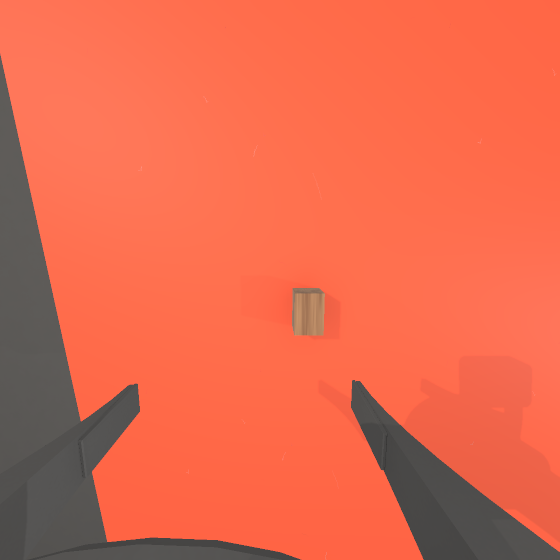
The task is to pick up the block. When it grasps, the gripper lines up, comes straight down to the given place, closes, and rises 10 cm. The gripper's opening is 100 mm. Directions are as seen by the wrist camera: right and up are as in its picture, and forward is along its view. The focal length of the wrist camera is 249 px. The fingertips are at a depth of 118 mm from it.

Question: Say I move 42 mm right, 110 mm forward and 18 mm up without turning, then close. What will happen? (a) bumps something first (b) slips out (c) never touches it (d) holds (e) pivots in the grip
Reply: c

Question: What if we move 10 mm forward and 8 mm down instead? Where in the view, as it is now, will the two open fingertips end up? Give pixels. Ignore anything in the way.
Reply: [150, 403] and [345, 399]

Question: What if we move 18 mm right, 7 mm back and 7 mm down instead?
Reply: [170, 420] and [396, 416]

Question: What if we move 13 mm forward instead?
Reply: [153, 385] and [344, 382]

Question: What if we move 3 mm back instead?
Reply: [136, 399] and [352, 396]

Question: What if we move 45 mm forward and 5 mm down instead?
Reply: [178, 371] and [331, 369]

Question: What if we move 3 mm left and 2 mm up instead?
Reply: [133, 393] and [345, 389]

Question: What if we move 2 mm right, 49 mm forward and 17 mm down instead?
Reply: [184, 387] and [334, 385]

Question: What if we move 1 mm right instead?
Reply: [142, 397] and [353, 393]
